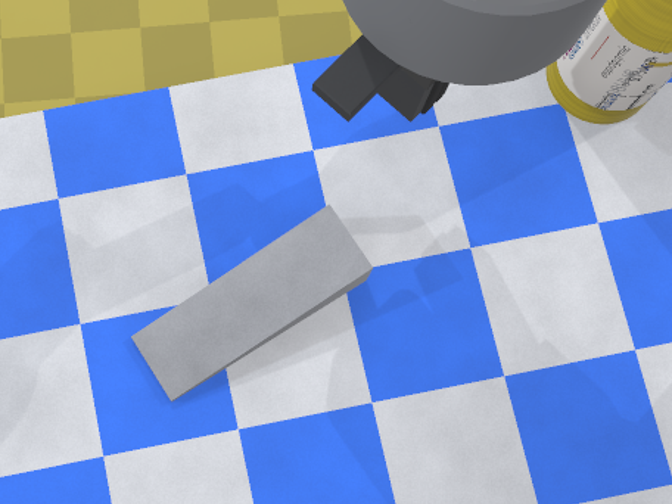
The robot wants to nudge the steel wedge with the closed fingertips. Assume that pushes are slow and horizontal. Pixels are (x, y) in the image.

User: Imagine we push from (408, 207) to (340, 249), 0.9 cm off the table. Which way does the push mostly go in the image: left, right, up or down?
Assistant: left

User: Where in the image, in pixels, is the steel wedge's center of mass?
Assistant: (274, 290)

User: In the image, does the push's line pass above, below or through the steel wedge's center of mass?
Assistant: Through it

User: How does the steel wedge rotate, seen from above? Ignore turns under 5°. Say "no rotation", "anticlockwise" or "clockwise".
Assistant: no rotation
